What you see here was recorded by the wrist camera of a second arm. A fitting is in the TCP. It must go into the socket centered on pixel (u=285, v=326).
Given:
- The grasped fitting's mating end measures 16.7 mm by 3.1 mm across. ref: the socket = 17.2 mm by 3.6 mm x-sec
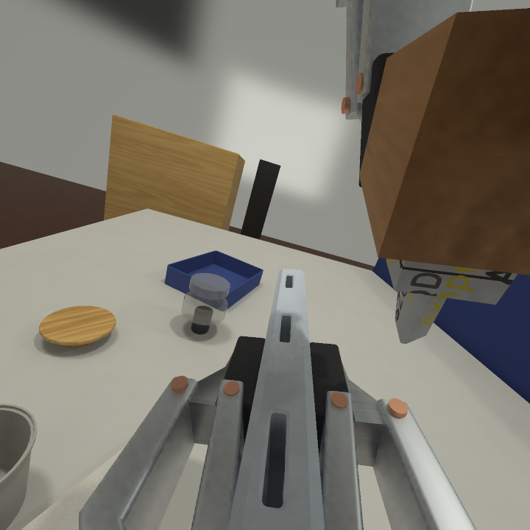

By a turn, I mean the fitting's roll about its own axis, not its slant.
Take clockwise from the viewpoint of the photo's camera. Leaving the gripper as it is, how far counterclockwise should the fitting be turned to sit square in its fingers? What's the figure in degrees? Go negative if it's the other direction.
11.6

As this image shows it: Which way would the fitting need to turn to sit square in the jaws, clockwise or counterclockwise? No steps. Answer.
Counterclockwise

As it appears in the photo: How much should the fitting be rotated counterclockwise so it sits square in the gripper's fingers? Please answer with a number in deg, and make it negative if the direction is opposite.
11.6

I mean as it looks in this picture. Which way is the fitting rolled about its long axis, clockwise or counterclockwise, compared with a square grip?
Clockwise
